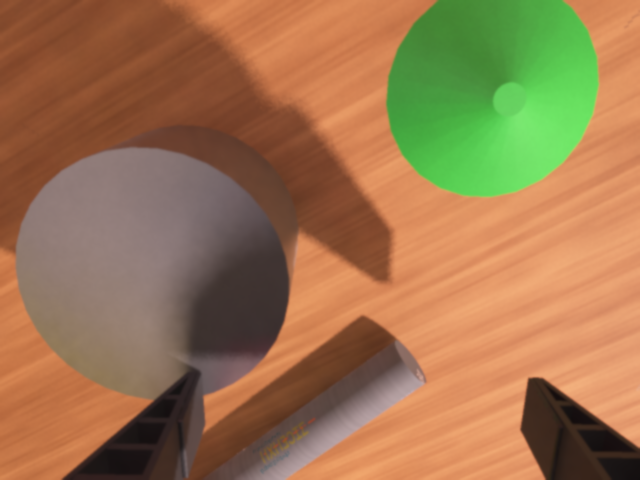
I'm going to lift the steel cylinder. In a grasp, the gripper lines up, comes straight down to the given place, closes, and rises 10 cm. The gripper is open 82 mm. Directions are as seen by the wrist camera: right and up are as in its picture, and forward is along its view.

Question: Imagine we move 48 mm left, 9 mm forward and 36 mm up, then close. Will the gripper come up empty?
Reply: No
